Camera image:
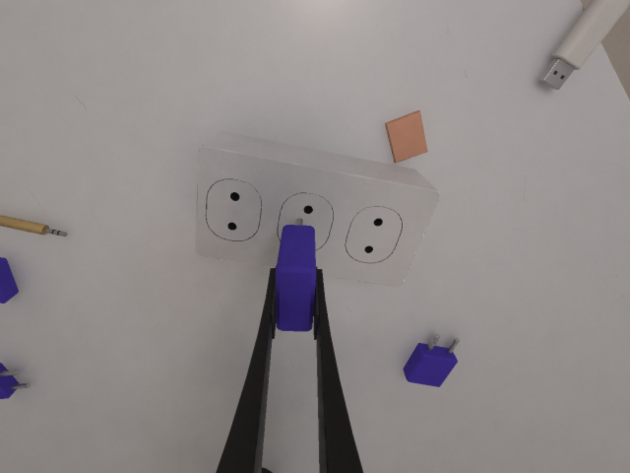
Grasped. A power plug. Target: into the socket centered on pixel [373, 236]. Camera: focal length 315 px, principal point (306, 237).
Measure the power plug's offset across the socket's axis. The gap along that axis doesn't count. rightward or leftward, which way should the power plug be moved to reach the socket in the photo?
rightward
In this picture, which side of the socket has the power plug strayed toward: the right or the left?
It has strayed toward the left.
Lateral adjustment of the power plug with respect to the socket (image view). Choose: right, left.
Right
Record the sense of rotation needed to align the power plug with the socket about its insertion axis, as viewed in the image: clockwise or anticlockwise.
clockwise
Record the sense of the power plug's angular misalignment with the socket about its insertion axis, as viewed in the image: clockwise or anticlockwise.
anticlockwise
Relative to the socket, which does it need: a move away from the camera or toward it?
away
